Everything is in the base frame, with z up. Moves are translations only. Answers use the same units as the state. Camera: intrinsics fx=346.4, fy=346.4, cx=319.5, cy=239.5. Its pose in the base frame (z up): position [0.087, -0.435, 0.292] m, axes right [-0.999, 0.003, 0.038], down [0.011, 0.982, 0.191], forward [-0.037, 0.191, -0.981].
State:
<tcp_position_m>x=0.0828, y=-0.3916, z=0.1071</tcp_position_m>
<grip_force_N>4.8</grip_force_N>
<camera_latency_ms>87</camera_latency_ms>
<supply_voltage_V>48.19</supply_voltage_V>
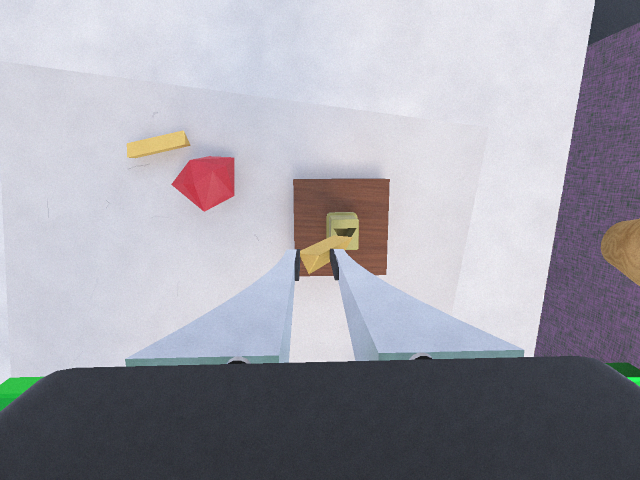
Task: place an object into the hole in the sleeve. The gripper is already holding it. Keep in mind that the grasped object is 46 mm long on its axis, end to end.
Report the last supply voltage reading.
48.19 V
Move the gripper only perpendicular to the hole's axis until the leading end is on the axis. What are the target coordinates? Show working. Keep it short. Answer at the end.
Now at x=0.0828, y=-0.3916, z=0.1071
Move by x=-0.0037, y=-0.0002, z=0.0000
x: 0.0828 - 0.0037 = 0.0791
y: -0.3916 - 0.0002 = -0.3918
z: 0.1071 + 0.0000 = 0.1071
Answer: x=0.0791, y=-0.3918, z=0.1071
